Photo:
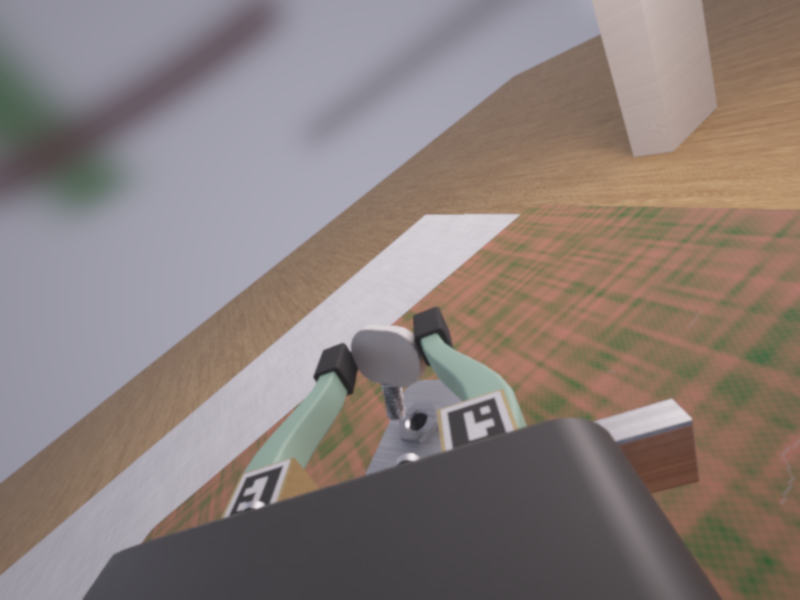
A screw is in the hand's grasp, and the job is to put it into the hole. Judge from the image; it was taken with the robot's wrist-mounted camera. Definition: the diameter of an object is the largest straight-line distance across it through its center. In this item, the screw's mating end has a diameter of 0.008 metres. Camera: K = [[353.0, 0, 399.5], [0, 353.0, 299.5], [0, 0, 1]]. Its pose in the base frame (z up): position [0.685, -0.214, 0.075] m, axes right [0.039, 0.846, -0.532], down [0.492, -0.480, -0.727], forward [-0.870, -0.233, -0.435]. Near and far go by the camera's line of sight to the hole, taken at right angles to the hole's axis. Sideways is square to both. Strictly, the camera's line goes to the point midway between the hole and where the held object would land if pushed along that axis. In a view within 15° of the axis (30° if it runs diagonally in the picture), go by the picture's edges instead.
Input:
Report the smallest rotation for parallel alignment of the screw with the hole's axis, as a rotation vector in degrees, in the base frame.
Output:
[23, 16, 0]
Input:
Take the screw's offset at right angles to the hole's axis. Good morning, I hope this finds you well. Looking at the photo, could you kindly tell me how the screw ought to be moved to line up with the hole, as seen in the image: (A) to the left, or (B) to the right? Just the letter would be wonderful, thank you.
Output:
B
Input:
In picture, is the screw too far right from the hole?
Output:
No
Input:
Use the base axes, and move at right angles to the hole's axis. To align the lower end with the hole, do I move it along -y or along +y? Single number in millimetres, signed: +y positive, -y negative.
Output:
4.3
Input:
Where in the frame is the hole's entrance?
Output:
(416, 420)
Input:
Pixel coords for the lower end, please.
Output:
(396, 415)
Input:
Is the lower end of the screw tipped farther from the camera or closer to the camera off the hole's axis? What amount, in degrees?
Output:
Closer, 3.7 degrees
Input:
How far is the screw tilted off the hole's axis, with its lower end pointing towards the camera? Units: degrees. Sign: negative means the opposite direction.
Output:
3.7
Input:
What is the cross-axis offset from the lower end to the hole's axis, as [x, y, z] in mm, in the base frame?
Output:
[-2.1, 4.3, 0.0]
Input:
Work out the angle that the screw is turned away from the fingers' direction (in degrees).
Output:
101.7 degrees
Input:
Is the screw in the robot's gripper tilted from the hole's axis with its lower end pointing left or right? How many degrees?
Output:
Left, 28.1 degrees
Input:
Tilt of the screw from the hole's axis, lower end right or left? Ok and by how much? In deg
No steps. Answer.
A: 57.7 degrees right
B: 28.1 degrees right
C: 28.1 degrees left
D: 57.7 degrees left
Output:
C
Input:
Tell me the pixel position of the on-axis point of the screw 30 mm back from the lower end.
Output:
(385, 347)
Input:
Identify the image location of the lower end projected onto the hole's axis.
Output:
(405, 407)
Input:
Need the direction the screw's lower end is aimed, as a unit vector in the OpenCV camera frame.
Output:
[0.15, 0.96, 0.24]
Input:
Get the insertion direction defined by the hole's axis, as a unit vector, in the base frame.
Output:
[0.00, 0.00, -1.00]
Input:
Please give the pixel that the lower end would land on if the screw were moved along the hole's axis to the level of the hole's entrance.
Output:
(408, 428)
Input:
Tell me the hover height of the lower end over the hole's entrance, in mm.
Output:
9.1 mm
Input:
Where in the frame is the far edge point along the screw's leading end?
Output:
(393, 411)
